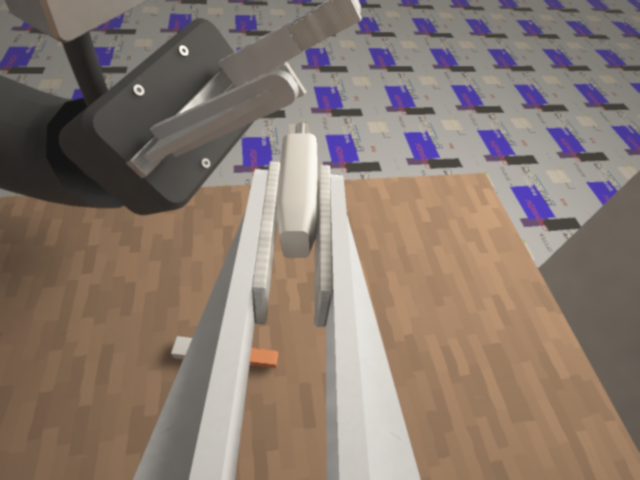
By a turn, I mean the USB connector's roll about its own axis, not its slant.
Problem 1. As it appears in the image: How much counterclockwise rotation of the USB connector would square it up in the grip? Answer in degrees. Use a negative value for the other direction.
-6
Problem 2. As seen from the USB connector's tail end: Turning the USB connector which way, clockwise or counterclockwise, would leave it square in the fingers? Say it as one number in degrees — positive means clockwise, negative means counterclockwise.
6
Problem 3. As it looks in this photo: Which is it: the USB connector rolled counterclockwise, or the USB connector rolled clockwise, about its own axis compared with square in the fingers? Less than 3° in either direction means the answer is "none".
Counterclockwise
